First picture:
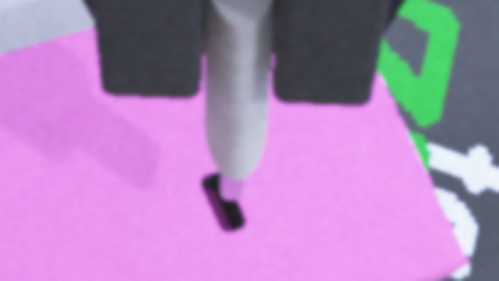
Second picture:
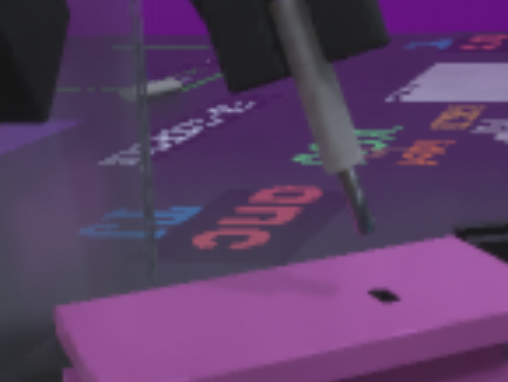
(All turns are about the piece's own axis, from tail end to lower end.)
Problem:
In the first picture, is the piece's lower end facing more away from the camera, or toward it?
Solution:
Away
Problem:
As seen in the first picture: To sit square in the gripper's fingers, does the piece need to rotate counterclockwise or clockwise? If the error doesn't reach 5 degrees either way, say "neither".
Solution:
neither
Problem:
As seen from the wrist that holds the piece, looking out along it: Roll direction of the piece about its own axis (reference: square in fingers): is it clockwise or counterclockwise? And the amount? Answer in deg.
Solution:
3 degrees counterclockwise
